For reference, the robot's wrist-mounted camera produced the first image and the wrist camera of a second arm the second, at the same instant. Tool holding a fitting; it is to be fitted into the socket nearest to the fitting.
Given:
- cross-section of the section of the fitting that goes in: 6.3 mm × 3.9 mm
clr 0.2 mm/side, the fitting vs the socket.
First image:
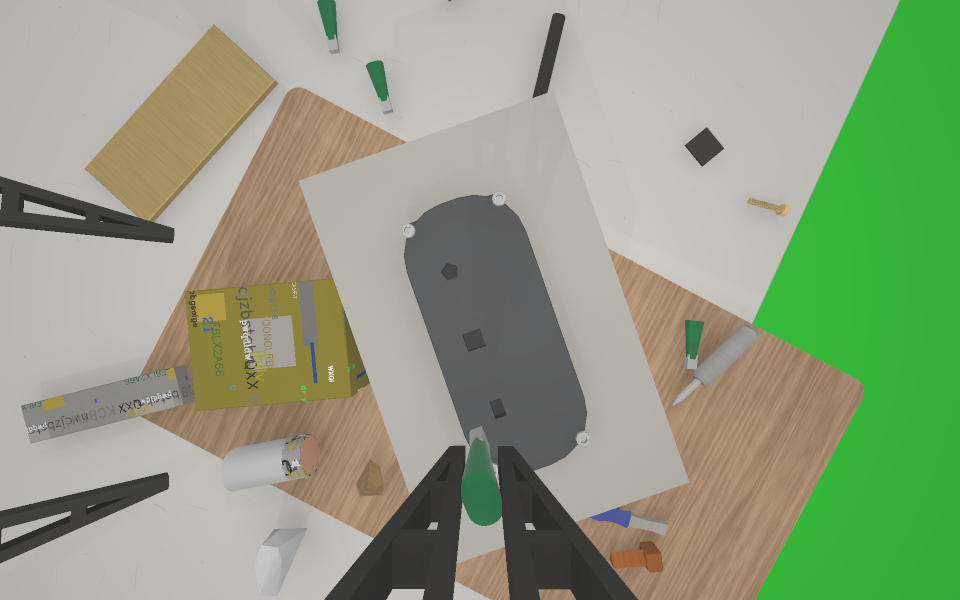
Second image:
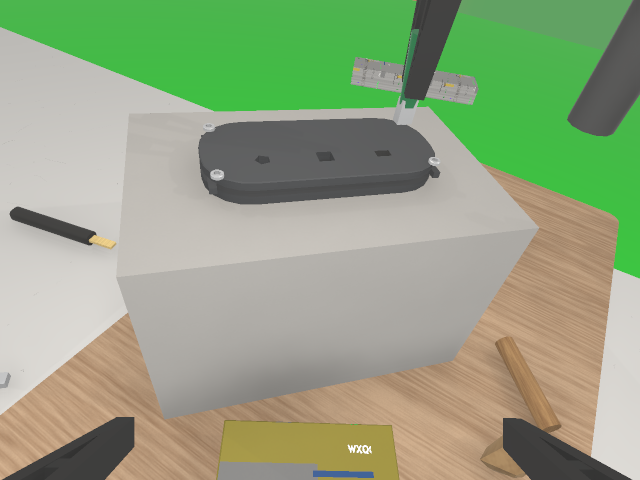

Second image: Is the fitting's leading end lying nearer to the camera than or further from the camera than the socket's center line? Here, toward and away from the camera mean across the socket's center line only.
Nearer
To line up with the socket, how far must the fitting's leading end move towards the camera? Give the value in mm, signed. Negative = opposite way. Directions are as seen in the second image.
-5.9
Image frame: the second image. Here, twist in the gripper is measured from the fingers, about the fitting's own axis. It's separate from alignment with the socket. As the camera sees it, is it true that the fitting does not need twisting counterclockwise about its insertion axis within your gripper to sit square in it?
Yes
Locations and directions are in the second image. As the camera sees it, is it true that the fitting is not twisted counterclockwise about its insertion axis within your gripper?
No
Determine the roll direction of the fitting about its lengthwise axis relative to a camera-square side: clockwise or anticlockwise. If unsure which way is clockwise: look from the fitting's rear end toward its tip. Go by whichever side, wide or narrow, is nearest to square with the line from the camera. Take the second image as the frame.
Anticlockwise
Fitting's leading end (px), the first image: [479, 437]
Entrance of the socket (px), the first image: [498, 408]
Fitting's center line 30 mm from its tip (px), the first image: [481, 493]
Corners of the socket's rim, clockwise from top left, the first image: [489, 401], [500, 397], [506, 415], [495, 419]
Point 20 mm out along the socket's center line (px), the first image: [501, 429]
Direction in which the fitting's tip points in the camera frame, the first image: [-0.02, -0.03, 1.00]
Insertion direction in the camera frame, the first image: [0.00, -0.01, 1.00]
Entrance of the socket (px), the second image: [382, 153]
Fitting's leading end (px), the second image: [401, 122]
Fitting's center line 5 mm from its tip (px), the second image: [405, 110]
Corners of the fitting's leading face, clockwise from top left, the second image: [392, 119], [406, 119], [411, 124], [396, 124]
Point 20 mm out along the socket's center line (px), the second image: [394, 109]
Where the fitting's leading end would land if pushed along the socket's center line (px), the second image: [390, 162]
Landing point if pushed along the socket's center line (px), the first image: [479, 416]
